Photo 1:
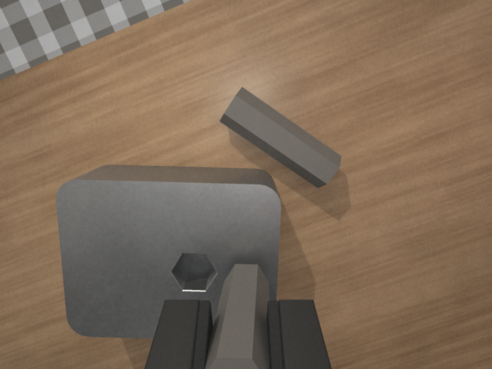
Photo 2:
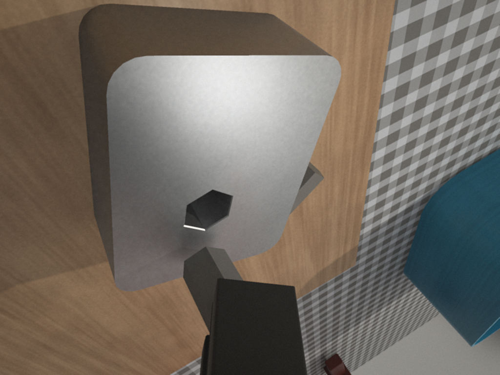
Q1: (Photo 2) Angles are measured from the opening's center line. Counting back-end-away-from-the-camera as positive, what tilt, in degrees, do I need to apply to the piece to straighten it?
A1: 2.7 degrees

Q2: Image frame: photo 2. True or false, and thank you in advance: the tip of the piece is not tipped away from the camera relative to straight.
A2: False

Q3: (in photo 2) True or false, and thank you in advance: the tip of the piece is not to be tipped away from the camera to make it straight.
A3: True

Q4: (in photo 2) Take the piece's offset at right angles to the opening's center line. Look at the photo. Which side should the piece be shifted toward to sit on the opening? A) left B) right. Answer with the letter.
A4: B

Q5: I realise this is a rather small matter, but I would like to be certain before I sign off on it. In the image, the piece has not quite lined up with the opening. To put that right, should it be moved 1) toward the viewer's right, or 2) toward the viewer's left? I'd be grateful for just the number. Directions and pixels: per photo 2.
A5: 1

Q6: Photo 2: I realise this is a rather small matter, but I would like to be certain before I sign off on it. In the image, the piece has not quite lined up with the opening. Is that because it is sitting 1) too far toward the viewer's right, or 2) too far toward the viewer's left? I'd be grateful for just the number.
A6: 2

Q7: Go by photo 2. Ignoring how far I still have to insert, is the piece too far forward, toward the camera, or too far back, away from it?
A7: It's too far back.

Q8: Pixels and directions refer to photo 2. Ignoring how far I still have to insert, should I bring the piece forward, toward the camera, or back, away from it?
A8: I should bring it forward.
